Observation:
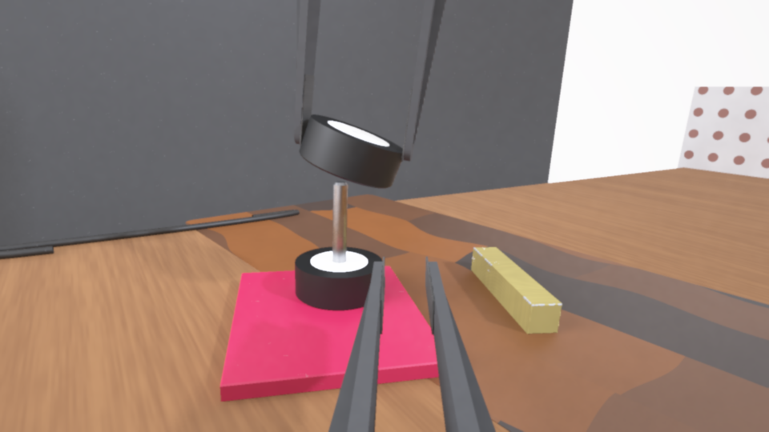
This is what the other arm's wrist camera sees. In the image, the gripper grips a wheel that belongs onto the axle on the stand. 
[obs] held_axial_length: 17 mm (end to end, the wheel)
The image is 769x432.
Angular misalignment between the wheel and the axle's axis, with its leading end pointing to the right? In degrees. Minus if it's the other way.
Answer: -19
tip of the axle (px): [340, 182]
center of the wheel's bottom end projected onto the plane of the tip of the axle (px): [345, 187]
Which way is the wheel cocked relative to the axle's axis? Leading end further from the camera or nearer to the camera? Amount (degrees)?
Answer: further, 4°
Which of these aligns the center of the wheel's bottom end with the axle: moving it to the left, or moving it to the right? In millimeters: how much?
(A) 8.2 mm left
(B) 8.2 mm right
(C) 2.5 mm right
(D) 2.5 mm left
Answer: D
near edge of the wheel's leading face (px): [345, 180]
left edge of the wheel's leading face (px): [298, 151]
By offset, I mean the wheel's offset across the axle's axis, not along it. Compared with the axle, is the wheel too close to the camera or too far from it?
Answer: Too close
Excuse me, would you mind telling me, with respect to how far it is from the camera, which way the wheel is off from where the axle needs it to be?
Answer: Too near the camera
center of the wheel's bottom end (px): [346, 168]
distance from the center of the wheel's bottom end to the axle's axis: 12.7 mm
